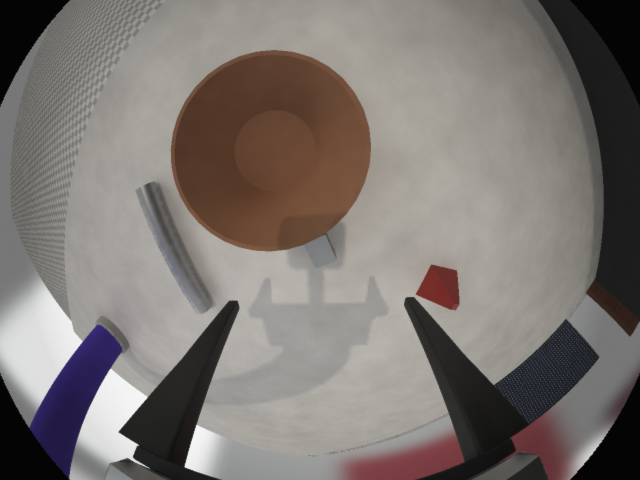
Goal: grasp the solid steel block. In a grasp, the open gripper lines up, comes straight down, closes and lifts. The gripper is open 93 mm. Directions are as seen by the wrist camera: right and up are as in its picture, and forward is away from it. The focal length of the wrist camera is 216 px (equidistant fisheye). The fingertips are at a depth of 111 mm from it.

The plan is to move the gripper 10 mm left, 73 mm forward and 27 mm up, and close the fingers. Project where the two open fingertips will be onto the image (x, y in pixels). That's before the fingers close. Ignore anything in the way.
(257, 250) and (363, 248)

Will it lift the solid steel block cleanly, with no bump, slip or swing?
Yes.

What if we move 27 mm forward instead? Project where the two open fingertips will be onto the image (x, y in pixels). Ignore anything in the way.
(253, 293) and (389, 290)

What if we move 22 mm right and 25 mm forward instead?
(284, 295) and (419, 289)

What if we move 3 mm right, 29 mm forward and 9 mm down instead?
(259, 305) and (392, 302)

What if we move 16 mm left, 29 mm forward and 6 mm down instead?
(232, 299) and (365, 299)
